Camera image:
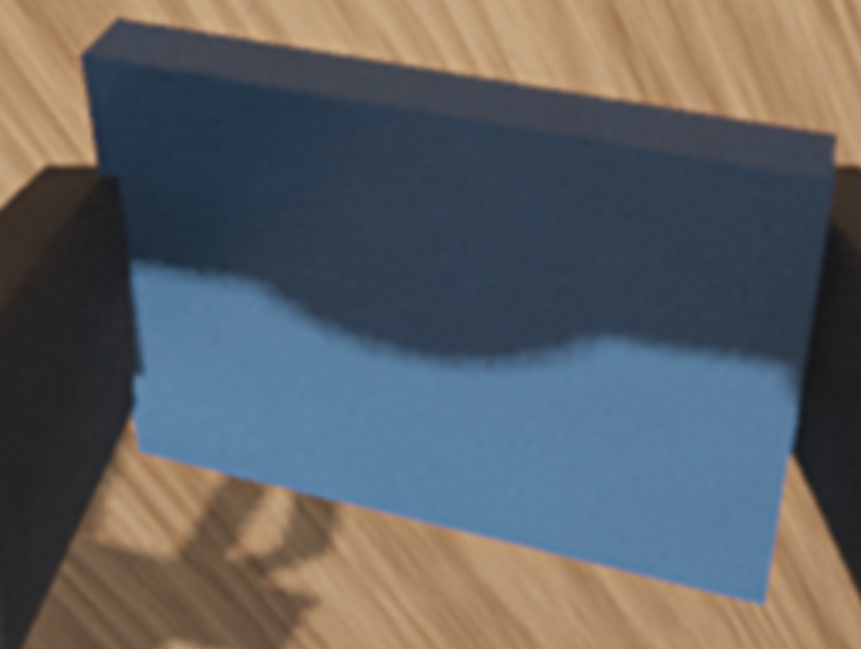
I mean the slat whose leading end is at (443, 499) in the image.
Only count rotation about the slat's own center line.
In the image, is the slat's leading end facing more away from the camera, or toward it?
away
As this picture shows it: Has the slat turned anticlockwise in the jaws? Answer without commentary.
no
